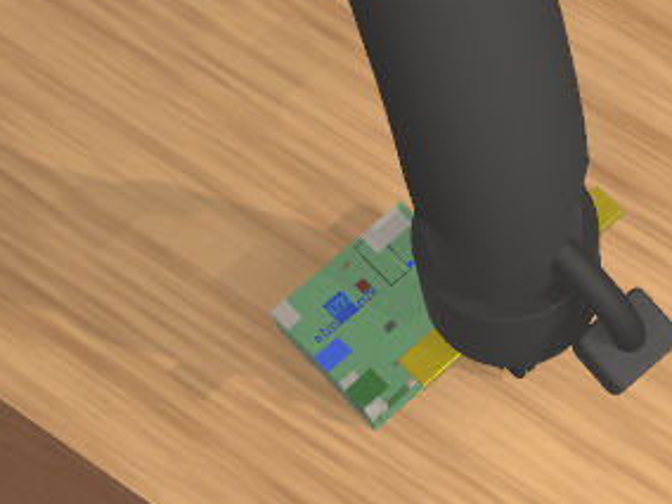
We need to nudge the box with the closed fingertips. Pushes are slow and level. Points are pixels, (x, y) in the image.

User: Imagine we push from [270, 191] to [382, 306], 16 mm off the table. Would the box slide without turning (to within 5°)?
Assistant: Yes.
